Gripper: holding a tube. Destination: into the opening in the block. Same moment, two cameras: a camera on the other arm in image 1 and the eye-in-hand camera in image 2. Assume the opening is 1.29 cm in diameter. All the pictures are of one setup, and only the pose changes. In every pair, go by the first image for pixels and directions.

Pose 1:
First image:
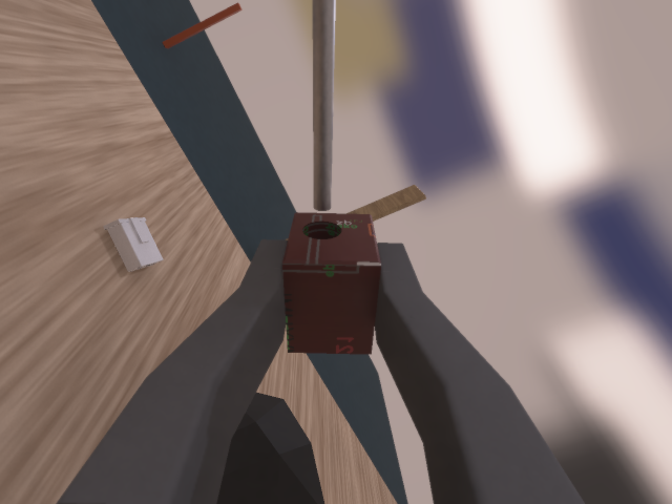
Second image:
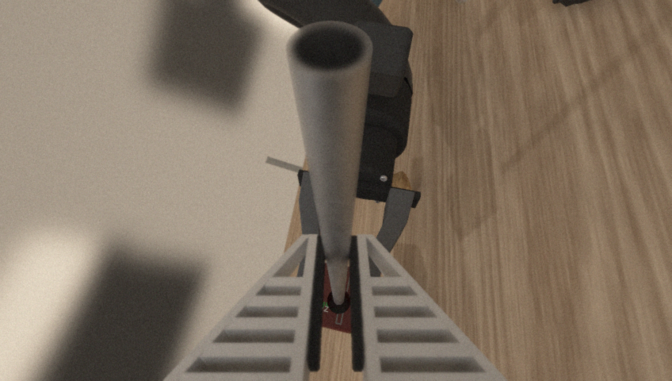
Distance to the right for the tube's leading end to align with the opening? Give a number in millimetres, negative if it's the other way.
0.0
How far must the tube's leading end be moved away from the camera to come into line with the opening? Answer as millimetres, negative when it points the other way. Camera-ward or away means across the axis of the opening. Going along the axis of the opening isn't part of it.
0.0
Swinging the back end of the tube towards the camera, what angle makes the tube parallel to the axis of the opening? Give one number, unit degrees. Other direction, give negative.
0
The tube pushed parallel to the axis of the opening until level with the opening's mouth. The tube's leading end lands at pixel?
(322,229)

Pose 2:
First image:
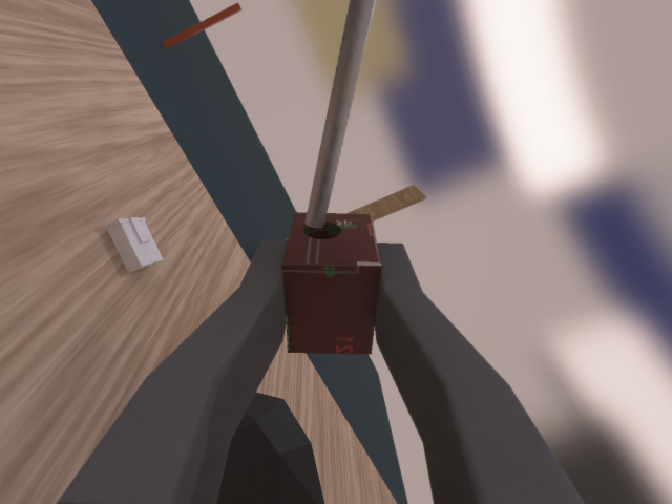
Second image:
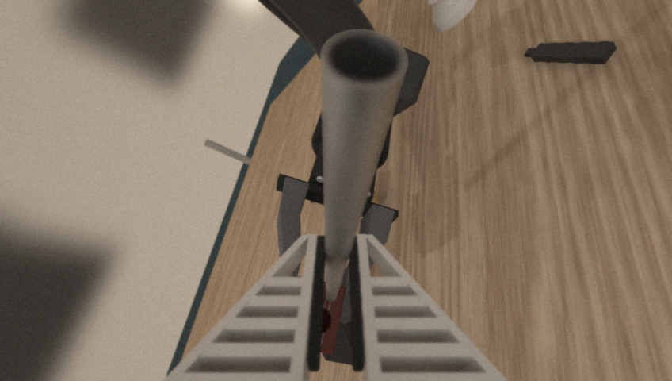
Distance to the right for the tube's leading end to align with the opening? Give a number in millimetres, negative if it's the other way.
2.3
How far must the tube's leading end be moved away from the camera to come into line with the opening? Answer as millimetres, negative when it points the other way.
11.5
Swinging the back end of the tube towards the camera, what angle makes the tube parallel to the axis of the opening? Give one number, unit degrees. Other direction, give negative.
2
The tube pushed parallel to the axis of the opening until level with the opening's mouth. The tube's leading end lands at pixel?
(314,247)

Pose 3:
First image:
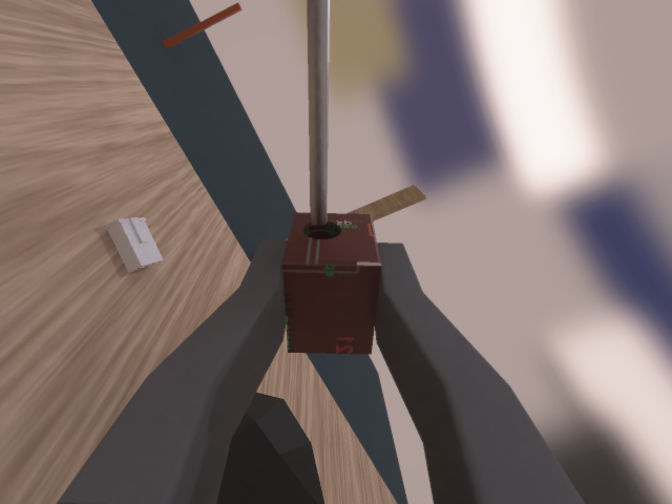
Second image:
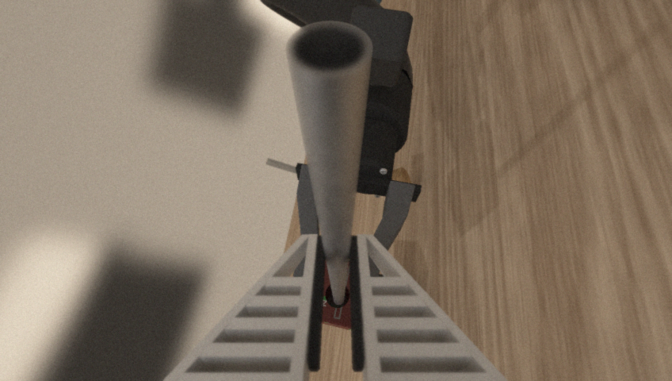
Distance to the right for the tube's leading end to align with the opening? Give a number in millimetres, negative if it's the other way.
1.2
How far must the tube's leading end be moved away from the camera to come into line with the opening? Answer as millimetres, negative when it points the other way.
-2.2
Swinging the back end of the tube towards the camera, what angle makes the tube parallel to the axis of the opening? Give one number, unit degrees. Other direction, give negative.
0
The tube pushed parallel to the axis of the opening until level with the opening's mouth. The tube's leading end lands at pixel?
(318,226)

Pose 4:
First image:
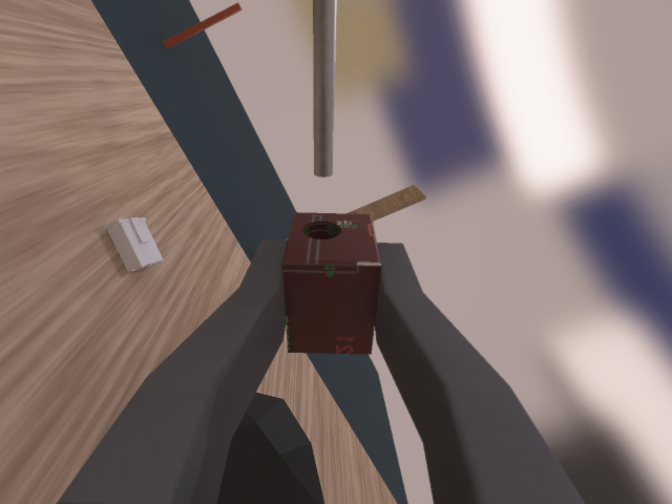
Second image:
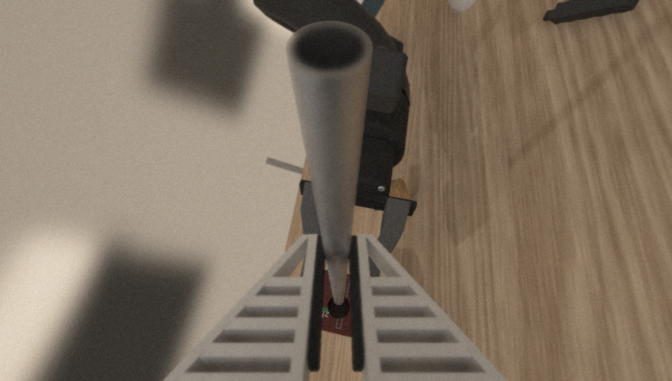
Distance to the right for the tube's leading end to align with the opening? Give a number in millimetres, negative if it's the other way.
-0.2
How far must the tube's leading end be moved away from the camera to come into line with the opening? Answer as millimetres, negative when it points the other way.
1.8
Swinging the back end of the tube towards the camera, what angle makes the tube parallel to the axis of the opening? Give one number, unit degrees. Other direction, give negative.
0
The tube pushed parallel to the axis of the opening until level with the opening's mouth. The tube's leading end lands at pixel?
(322,232)

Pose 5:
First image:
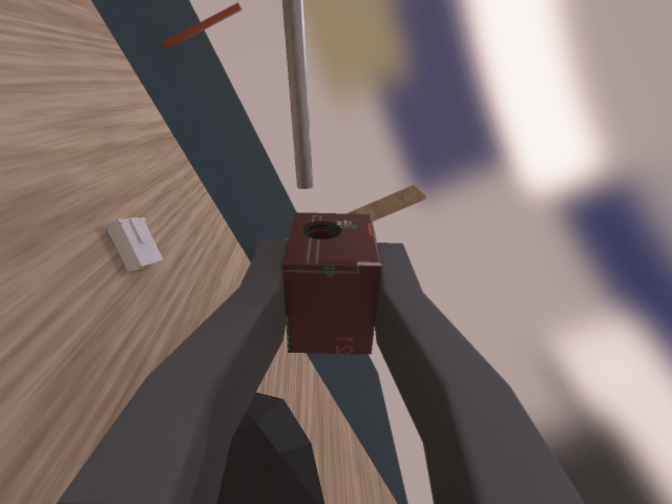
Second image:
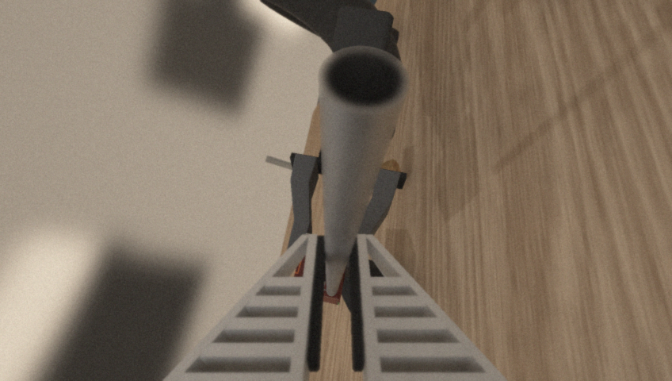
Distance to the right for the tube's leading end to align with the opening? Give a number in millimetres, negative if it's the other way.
5.6
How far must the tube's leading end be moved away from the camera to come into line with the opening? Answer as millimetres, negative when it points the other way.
-12.2
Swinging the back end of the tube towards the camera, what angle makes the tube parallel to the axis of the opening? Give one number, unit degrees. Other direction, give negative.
2
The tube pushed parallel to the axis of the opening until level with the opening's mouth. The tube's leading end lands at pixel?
(305,214)

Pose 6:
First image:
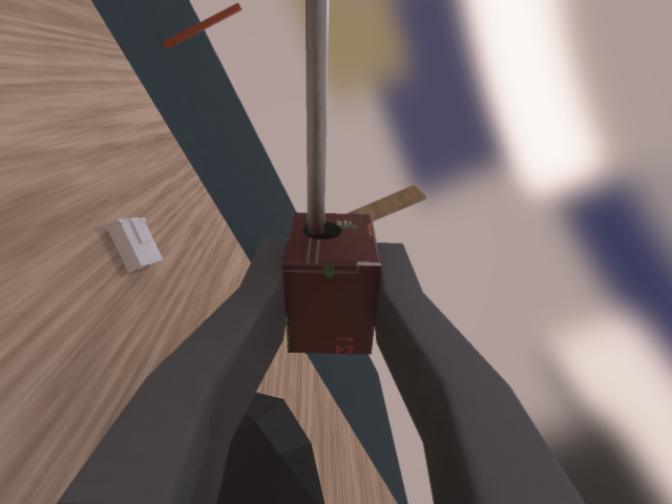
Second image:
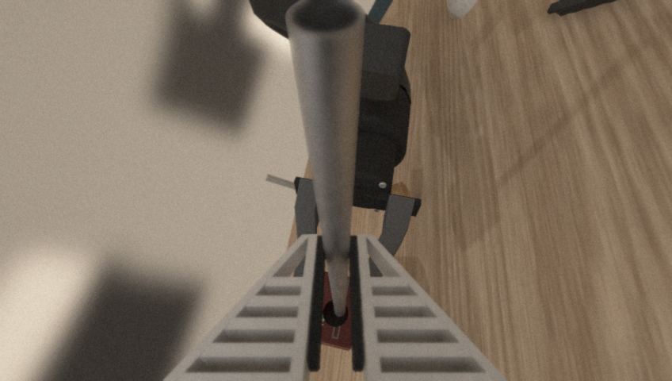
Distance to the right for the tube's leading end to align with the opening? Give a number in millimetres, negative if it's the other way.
2.0
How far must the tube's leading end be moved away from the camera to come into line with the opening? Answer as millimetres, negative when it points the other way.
1.2
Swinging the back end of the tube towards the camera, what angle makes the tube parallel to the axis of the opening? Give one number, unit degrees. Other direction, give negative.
0
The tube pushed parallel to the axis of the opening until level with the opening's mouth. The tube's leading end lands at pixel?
(316,231)
